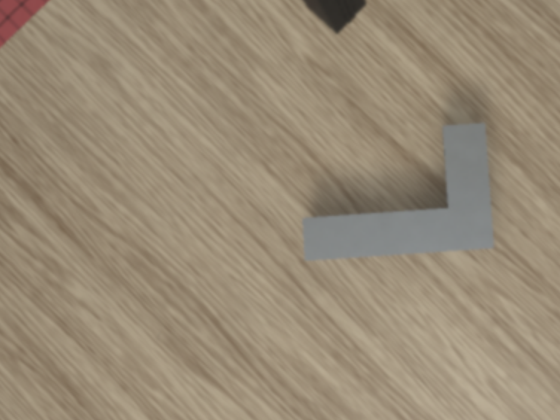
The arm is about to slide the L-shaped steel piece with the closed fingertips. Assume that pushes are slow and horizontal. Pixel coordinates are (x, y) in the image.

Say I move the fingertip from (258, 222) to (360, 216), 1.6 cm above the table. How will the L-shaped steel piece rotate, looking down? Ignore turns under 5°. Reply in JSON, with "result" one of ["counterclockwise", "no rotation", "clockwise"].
{"result": "no rotation"}
